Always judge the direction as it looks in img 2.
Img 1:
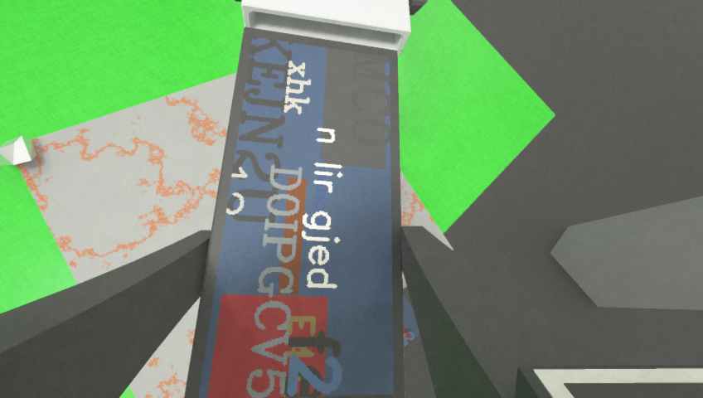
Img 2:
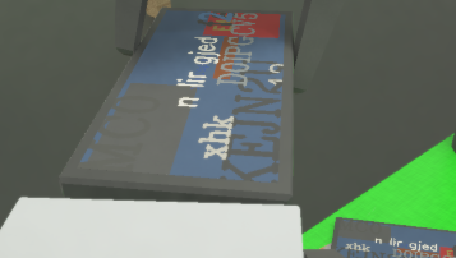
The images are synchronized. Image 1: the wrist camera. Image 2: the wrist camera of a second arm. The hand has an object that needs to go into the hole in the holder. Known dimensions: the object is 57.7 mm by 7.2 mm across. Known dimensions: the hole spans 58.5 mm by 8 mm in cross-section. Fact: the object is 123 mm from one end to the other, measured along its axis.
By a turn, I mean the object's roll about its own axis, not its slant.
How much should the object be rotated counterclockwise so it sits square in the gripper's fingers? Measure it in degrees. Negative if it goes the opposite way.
-12
